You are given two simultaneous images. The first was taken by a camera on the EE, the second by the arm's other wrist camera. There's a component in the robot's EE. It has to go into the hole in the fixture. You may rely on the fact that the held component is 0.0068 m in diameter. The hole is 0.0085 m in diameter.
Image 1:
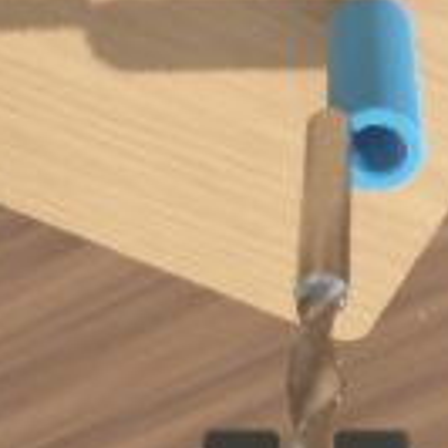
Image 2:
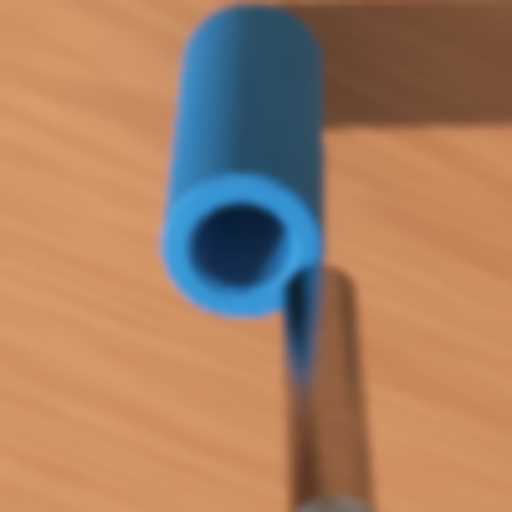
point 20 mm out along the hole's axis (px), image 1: (378, 230)
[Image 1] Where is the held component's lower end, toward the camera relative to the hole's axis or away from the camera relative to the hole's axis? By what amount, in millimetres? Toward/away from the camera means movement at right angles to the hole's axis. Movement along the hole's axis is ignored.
toward, 4.7 mm
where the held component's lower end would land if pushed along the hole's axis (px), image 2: (319, 293)
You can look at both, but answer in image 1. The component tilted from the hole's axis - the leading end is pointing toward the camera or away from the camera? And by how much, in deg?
toward, 2°
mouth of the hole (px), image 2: (243, 249)
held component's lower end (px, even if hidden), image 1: (329, 125)
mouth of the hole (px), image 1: (374, 151)
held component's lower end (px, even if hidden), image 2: (319, 295)
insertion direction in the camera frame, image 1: [0.02, -0.49, 0.87]
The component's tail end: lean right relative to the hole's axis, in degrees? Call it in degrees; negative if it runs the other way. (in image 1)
-1
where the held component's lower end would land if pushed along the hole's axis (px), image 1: (329, 124)
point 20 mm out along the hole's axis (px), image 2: (236, 369)
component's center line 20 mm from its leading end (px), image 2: (326, 410)
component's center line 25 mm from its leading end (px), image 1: (324, 230)
